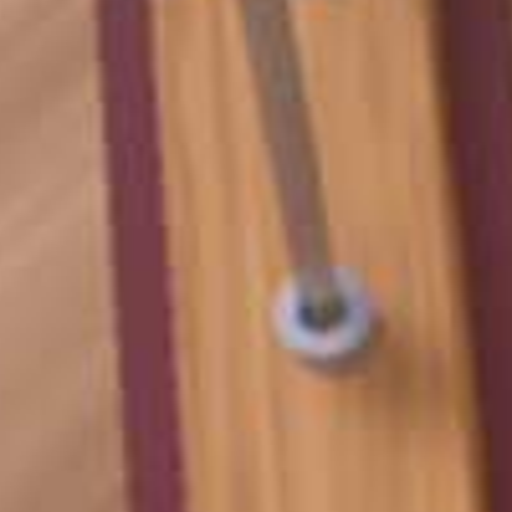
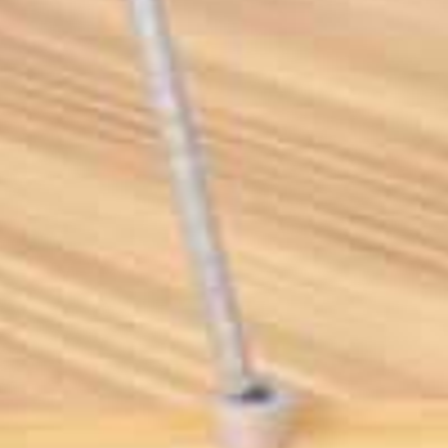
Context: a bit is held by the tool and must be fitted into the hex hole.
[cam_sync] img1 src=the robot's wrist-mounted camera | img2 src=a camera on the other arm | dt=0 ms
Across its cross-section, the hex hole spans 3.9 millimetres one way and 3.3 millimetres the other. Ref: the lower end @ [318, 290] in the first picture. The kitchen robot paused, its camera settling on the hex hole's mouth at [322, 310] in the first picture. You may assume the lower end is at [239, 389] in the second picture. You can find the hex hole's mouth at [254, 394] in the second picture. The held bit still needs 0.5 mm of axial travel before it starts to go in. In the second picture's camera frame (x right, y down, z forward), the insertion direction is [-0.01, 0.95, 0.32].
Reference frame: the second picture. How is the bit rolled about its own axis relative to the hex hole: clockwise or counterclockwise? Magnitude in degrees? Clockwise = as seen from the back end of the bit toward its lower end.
Hard to tell from this view: probably between 22° clockwise and 7° counterclockwise. A closer look or another angle would help.
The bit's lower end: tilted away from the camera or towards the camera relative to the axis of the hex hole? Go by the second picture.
Towards
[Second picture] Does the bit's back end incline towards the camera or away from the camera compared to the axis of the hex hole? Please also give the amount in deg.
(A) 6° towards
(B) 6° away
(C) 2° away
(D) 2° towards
B
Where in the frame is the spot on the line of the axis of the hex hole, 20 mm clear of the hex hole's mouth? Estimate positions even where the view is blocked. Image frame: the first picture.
[246, 196]
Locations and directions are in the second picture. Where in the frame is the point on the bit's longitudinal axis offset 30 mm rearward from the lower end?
[155, 49]
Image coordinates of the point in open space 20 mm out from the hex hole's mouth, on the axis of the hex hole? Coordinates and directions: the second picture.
[260, 171]
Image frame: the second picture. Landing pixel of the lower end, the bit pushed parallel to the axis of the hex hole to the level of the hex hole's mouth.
[239, 394]
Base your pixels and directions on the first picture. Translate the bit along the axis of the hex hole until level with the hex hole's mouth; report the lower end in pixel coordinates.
[320, 293]
